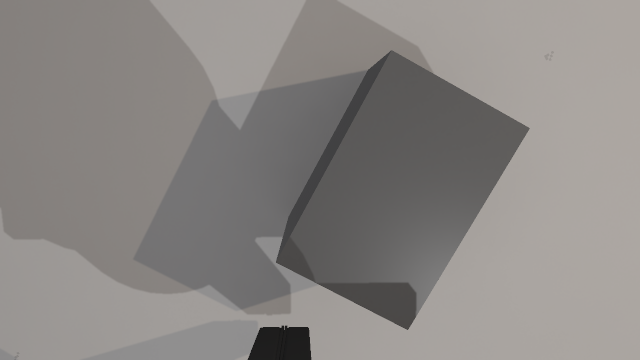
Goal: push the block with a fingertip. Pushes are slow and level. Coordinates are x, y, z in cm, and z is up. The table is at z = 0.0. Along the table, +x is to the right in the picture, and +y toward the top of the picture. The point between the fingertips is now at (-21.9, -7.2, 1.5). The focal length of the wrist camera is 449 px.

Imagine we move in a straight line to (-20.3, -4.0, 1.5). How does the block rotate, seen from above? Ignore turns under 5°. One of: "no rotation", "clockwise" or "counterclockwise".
no rotation

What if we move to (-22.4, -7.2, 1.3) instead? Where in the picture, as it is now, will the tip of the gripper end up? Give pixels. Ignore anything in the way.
(268, 338)
